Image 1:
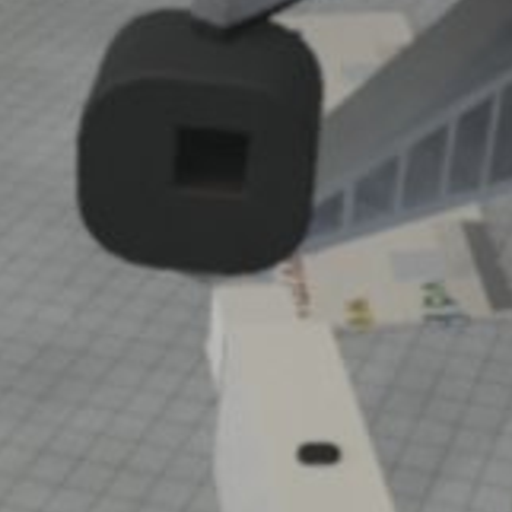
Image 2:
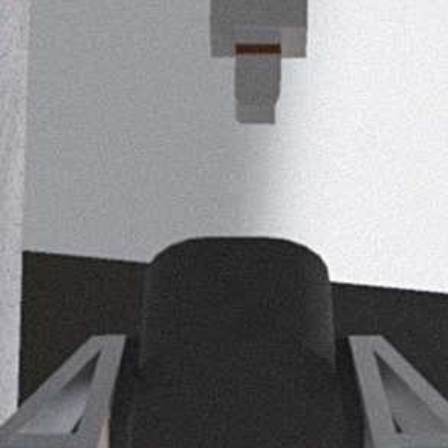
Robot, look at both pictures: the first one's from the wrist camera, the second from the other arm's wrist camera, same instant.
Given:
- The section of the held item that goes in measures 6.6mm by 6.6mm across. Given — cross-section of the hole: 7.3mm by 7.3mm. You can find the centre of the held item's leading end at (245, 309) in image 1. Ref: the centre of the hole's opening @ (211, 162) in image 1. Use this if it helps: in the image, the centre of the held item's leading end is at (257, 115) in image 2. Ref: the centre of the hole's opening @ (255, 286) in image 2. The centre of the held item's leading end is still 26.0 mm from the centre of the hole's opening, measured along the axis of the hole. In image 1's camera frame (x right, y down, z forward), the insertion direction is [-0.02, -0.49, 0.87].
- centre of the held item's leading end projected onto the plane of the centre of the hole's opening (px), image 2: (258, 258)
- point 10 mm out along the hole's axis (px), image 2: (255, 227)
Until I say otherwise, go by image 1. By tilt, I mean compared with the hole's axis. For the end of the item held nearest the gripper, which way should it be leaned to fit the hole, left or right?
left
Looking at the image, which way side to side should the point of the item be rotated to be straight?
Right
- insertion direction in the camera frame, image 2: [0.01, 0.69, -0.73]
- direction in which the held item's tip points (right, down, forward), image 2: [-0.01, 0.84, -0.54]
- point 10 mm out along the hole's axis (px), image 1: (200, 212)
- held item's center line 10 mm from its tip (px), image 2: (258, 57)
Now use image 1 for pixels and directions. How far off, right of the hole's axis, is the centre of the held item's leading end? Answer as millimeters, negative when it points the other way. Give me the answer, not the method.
6
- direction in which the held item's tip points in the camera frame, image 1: [-0.26, -0.49, 0.83]
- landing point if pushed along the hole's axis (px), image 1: (268, 165)
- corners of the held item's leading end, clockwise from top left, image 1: (219, 285), (276, 284), (271, 331), (215, 333)
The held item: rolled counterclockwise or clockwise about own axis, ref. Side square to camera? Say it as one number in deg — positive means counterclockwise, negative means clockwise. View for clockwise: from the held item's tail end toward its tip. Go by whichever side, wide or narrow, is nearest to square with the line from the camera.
-17
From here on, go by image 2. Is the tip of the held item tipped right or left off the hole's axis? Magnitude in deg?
1° left
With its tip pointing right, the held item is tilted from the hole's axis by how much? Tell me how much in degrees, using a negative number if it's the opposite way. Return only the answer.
-1
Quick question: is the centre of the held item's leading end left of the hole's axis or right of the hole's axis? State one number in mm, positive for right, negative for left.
0
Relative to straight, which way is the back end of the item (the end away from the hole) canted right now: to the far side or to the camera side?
Camera side
